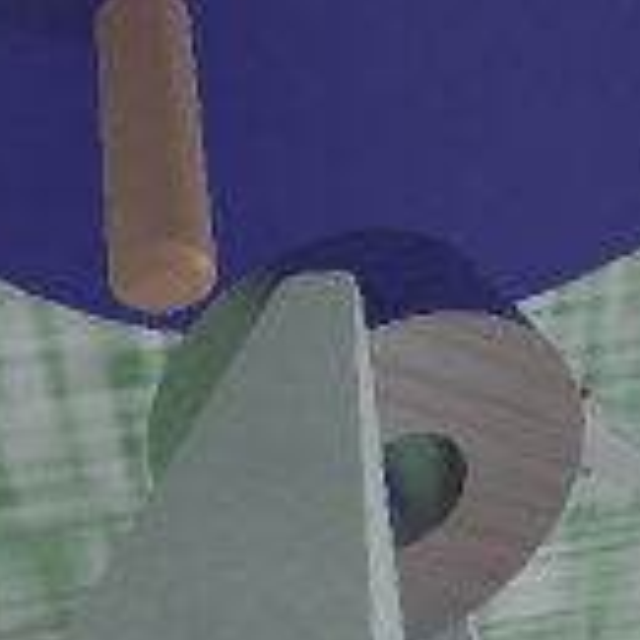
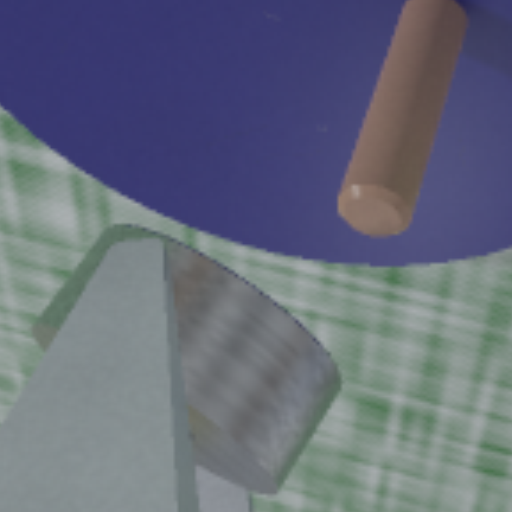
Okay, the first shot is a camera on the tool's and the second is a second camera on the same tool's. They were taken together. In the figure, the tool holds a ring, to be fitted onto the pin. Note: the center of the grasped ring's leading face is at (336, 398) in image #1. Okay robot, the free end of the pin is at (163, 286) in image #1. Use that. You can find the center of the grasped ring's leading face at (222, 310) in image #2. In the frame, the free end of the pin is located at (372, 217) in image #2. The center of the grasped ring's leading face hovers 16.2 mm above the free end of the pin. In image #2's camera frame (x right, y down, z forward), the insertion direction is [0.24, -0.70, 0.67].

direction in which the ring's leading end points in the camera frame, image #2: [0.51, -0.75, 0.42]
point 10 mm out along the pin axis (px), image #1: (170, 376)
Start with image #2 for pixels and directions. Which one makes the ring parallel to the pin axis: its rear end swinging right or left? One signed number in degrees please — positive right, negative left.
13
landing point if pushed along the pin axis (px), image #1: (313, 251)
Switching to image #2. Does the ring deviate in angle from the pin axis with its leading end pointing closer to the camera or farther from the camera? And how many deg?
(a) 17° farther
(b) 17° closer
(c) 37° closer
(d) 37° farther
b
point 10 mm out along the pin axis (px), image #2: (350, 284)
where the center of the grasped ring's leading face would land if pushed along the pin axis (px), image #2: (265, 201)
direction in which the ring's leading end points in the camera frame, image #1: [-0.51, -0.41, 0.75]
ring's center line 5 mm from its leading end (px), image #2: (196, 348)
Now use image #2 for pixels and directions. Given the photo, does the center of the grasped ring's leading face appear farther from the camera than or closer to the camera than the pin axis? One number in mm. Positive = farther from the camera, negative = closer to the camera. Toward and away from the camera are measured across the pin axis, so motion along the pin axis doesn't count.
4.0
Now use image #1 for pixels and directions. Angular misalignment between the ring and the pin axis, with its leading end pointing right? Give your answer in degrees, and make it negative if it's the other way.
-16
